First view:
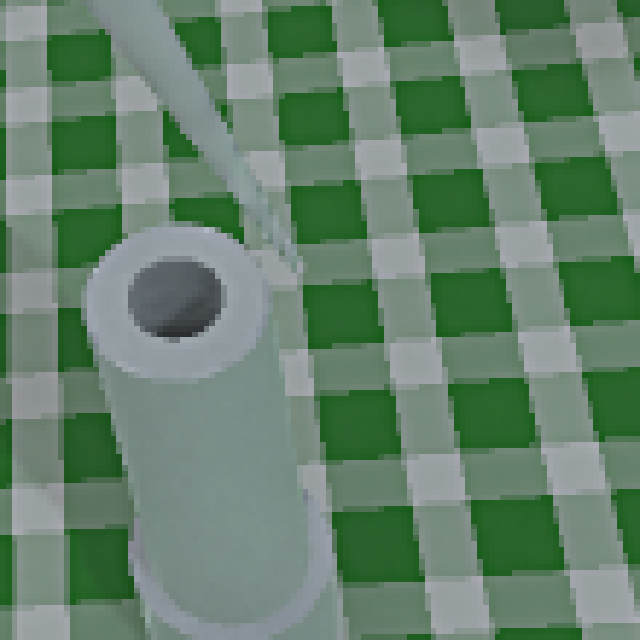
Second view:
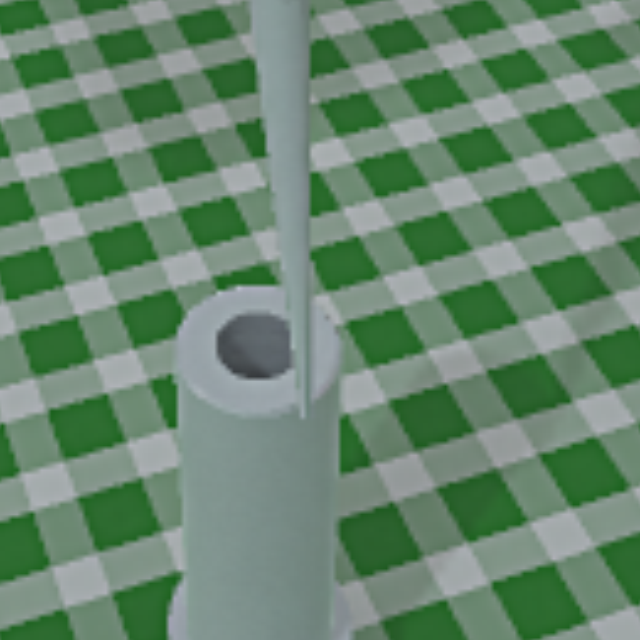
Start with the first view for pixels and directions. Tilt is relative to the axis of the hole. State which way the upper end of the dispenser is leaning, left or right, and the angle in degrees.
Left, 16.1 degrees

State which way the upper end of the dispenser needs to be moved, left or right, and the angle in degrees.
Right, 16.1 degrees

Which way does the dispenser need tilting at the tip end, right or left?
Left

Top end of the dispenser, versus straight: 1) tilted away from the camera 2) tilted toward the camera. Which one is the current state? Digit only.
1

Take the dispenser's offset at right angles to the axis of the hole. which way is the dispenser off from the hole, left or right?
right
